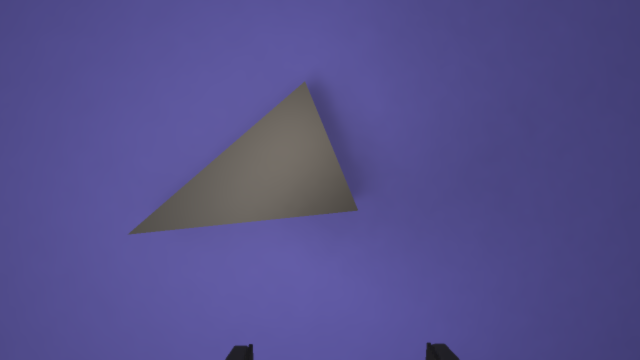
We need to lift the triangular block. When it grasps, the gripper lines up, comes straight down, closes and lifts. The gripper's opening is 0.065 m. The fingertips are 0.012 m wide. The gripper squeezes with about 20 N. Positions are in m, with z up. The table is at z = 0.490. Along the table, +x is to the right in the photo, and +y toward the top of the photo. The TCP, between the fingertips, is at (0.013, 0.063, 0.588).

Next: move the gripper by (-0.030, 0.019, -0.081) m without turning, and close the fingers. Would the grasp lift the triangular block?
No

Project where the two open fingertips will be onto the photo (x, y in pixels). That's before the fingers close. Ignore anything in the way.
(228, 237) and (333, 236)

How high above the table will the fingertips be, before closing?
0.016 m
